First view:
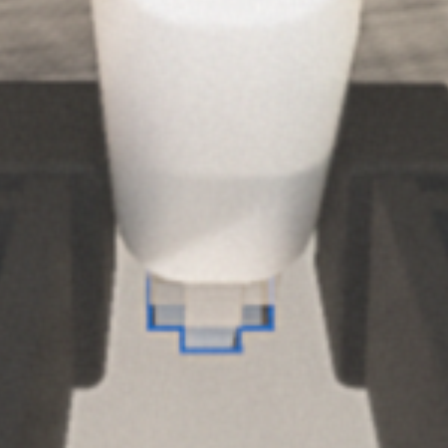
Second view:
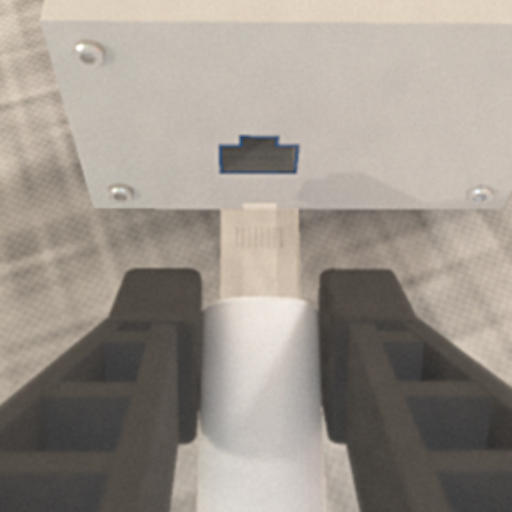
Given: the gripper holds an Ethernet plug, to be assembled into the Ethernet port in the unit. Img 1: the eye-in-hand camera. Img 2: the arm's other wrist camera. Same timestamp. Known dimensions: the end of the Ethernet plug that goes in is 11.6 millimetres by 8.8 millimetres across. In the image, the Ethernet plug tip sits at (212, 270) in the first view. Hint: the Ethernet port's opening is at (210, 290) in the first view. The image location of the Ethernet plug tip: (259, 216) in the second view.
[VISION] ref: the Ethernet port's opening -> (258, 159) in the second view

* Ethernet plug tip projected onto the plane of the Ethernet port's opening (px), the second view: (258, 159)
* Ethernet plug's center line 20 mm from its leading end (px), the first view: (216, 184)
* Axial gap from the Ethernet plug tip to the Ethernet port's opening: 11.0 mm
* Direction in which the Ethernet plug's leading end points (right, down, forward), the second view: [-0.01, -0.91, 0.41]
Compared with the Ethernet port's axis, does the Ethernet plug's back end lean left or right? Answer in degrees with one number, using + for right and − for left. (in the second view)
0
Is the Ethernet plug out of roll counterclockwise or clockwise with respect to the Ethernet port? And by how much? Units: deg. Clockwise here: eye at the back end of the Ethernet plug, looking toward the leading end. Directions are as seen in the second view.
0°
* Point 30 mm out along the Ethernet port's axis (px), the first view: (217, 225)
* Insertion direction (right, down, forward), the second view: [-0.01, -0.83, 0.55]
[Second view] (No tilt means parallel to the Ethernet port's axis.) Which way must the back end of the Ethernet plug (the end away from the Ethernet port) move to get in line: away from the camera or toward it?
Toward it
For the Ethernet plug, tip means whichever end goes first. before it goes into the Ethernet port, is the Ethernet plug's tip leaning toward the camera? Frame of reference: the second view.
yes
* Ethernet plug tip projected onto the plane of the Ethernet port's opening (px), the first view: (210, 291)
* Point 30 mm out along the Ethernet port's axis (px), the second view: (260, 329)
